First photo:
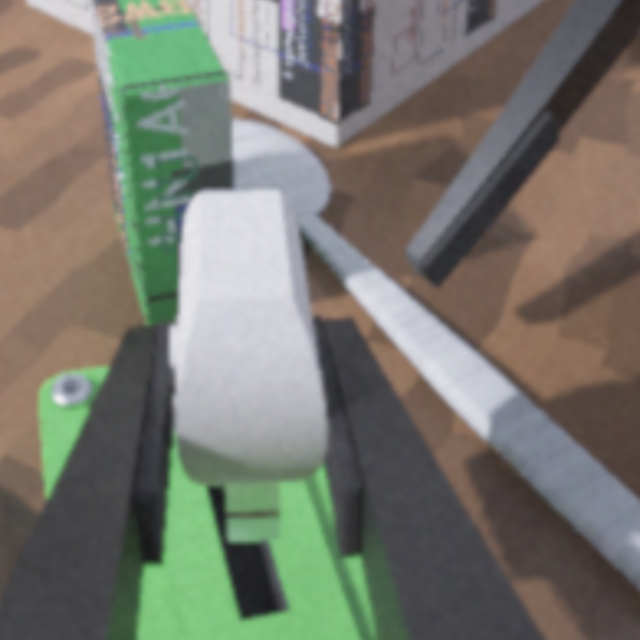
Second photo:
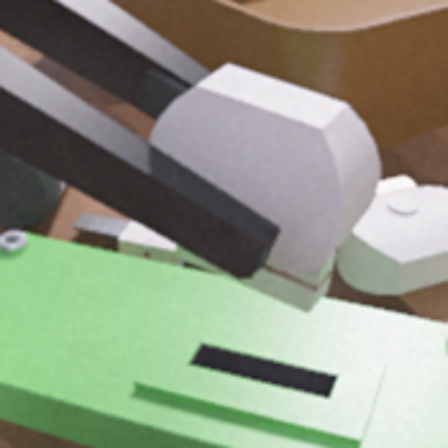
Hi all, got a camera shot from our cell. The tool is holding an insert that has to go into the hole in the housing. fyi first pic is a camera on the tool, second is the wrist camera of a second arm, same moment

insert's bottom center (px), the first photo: (250, 464)
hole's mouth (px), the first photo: (243, 537)
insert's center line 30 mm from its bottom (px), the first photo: (243, 255)
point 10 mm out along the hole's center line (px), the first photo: (240, 495)
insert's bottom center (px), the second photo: (249, 276)
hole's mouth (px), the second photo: (263, 370)
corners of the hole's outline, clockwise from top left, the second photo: (201, 343), (337, 375), (328, 397), (190, 363)
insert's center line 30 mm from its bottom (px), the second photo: (270, 105)
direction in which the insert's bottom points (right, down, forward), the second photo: [-0.07, 0.77, 0.64]
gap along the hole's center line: 19.8 mm
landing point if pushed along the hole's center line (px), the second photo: (247, 369)
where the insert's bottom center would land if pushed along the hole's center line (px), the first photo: (254, 551)
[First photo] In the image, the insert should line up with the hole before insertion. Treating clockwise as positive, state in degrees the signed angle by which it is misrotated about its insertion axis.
+10°
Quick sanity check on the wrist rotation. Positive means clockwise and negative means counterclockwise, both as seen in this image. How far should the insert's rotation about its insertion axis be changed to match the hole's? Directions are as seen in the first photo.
-10°
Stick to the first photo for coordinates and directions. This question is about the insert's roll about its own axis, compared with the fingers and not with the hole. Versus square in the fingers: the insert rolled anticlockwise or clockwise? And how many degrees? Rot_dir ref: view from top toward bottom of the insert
0°
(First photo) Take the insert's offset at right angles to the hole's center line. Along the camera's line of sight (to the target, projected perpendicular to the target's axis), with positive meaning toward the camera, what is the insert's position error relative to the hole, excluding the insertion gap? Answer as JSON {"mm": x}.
{"mm": 2.4}
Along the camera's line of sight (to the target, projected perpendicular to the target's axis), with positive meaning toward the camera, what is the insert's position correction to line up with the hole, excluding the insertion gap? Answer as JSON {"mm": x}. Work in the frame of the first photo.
{"mm": -2.4}
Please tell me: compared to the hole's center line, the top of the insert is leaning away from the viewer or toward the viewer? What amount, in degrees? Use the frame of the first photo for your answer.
away, 6°
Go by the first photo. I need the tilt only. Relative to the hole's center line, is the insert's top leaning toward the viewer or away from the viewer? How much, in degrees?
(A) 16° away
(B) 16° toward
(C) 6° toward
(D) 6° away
D
